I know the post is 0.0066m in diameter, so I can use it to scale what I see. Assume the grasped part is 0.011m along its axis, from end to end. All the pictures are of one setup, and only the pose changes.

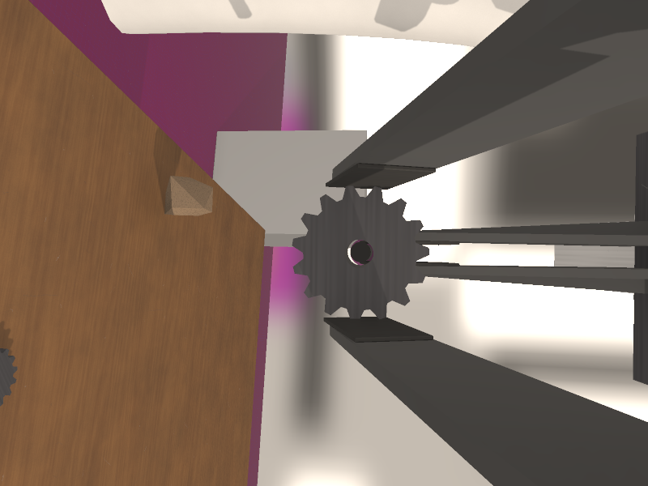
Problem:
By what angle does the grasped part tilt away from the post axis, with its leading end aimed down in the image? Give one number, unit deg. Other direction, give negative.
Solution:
-3
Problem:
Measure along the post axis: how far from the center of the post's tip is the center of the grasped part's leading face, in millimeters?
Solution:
Can't tell exactly from nearly end-on: about 0 to 16 mm. A look from the side would help.

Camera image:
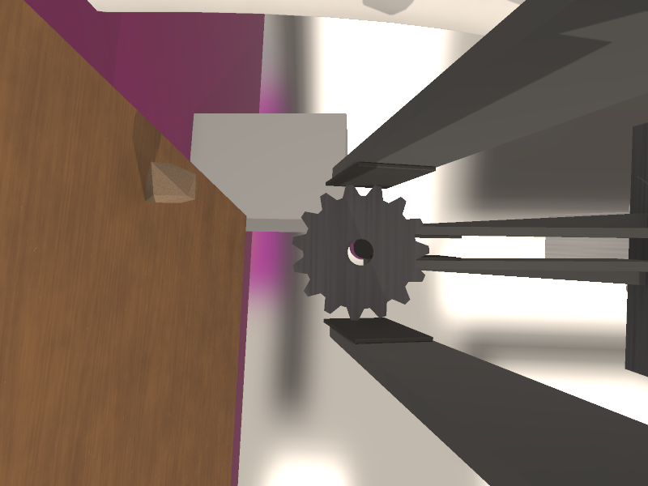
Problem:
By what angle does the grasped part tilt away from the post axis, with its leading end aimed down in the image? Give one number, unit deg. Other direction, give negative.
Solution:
2
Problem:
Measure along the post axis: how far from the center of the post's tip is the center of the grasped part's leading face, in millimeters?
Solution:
Can't tell exactly from nearly end-on: about 0 to 12 mm. A look from the side would help.

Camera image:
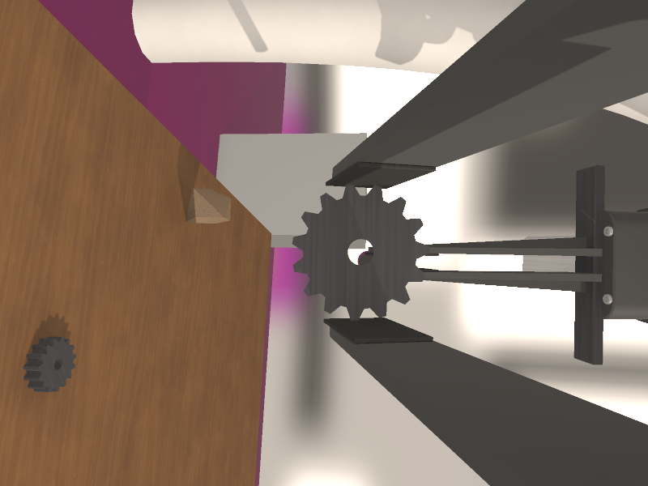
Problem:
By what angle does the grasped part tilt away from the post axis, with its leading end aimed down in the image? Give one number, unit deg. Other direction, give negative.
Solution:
0
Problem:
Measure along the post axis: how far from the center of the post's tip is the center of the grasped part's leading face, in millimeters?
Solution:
Can't tell exactly from nearly end-on: about 56 to 78 mm. A look from the side would help.

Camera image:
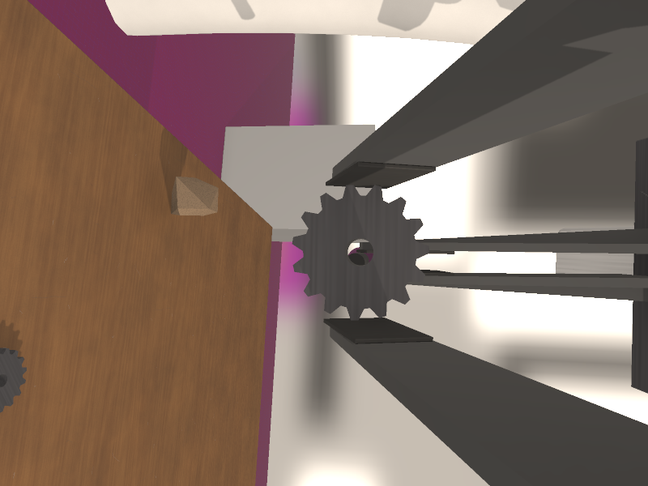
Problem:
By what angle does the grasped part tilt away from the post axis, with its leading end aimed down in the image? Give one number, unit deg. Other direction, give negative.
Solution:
1
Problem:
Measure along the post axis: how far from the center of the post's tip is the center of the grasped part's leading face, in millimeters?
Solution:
Can't tell exactly from nearly end-on: about 2 to 17 mm. A look from the side would help.

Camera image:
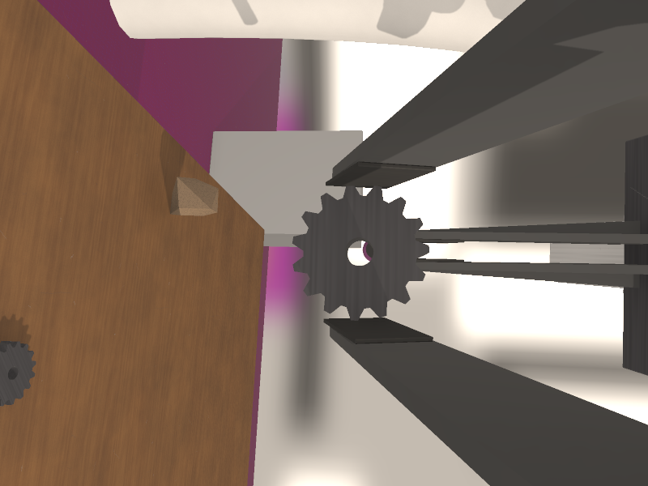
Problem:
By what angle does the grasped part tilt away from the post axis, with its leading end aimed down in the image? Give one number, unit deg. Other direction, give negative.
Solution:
4
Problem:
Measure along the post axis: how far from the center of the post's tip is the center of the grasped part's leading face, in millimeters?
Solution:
Can't tell exactly from nearly end-on: about 15 to 32 mm. A look from the side would help.

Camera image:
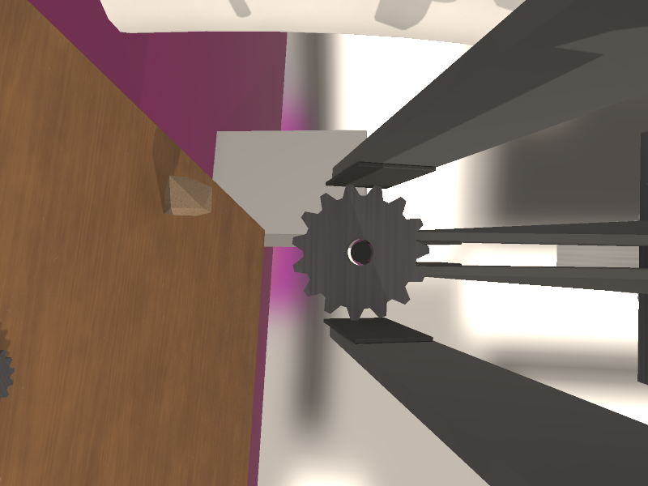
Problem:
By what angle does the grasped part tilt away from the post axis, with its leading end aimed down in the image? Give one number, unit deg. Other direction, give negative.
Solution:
0
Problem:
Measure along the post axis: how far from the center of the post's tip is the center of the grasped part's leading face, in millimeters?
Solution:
Can't tell exactly from nearly end-on: about 0 to 13 mm. A look from the side would help.

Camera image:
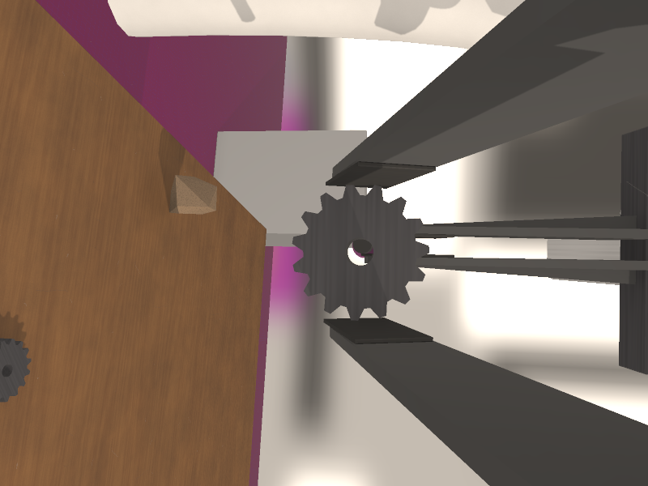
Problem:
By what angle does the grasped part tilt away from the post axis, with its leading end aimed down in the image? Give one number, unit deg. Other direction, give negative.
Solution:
0
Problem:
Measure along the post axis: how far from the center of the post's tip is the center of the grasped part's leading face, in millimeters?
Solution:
Can't tell exactly from nearly end-on: about 11 to 28 mm. A look from the side would help.

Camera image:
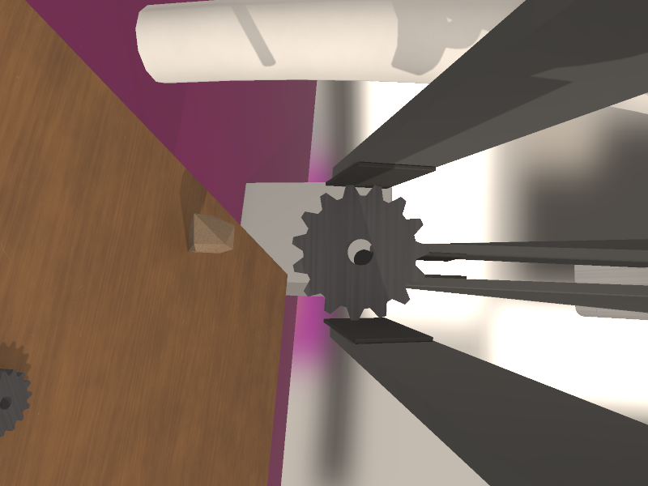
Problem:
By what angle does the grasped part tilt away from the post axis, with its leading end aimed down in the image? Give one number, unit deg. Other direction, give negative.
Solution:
-7
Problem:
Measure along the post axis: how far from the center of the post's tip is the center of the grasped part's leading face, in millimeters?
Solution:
Can't tell exactly from nearly end-on: about 0 to 16 mm. A look from the side would help.
